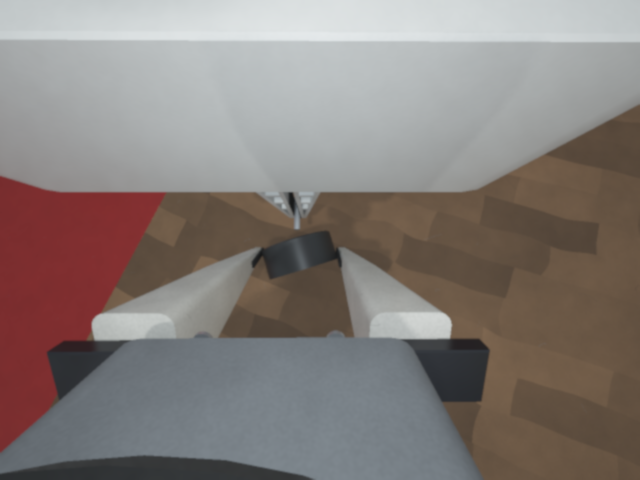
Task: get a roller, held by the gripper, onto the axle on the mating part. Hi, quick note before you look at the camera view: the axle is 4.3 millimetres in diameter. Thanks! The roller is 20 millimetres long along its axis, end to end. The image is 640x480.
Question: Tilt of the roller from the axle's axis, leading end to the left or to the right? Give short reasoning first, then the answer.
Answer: Leading end at (295, 241)
10 mm back along its center line: (300, 255)
If it were straight, that would be at (295, 255)
The difference has a component of 4.4 px to the right
At about 1.47 px/mm, that's 4.4 / 1.47 = 3.0 mm
Its rear end leans asin(3.0 / 10) = 17° that way, so its leading end points to the left
So: Left

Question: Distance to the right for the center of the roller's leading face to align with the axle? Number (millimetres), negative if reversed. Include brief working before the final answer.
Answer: Leading end at (295, 241), axle at (297, 229)
Gap along the axis ≈ 8.6 mm
Pushed straight on, it lands at (296, 229)
Its miss has a component of 1.1 px to the left
Scale that way ≈ 1.44 px/mm
Offset = 1.1 / 1.44 = 0.8 mm
So: 0.8
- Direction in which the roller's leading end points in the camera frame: [-0.29, -0.95, 0.08]
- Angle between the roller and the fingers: 72°
